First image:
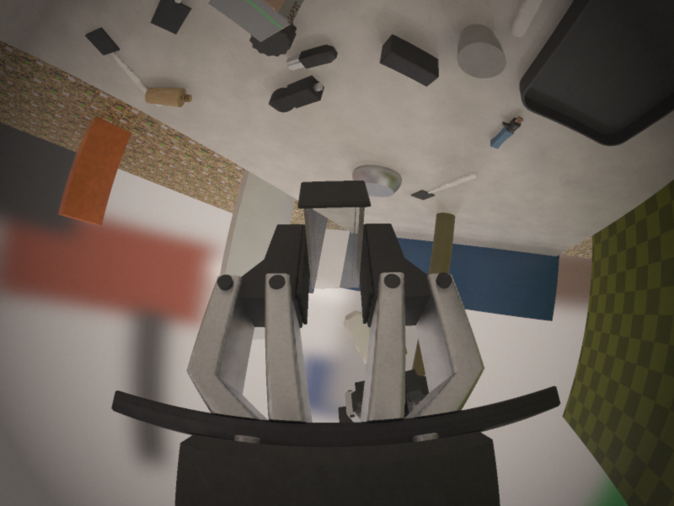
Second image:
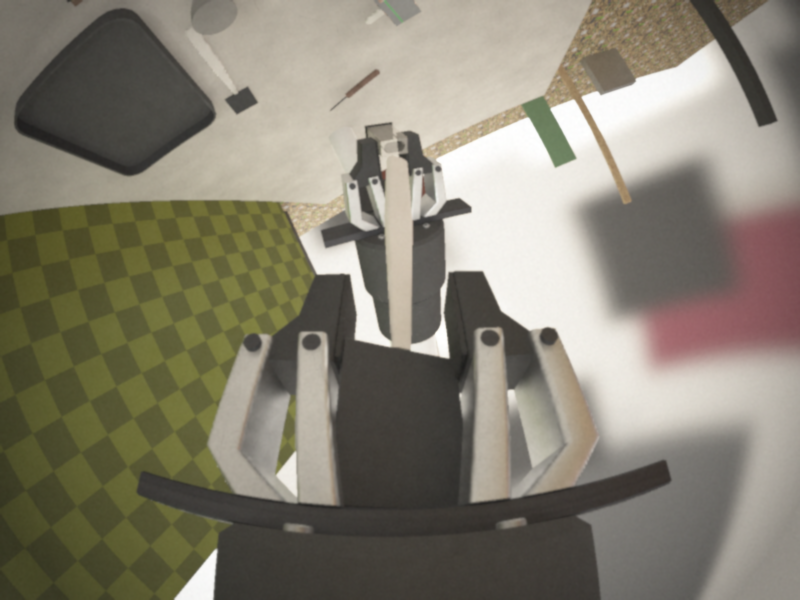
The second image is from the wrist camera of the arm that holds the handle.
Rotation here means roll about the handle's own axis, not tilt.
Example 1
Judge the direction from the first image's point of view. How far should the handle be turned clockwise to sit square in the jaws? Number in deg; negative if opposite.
22
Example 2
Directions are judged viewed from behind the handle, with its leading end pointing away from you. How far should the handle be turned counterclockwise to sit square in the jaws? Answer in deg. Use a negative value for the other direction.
22
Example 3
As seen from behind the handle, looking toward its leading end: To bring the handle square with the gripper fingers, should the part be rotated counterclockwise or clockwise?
Counterclockwise
